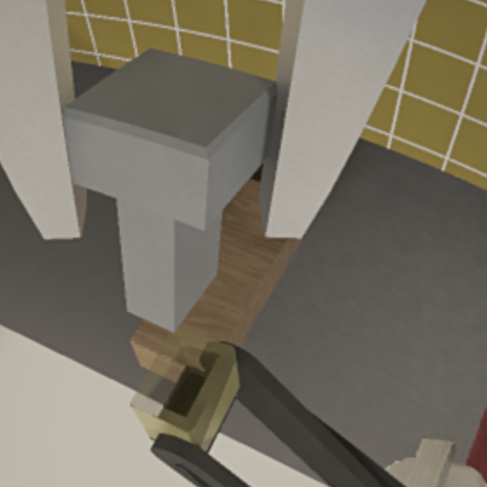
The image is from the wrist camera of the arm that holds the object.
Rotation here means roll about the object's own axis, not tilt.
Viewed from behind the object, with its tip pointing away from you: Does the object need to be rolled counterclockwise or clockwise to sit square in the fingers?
counterclockwise

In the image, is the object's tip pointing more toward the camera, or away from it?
away
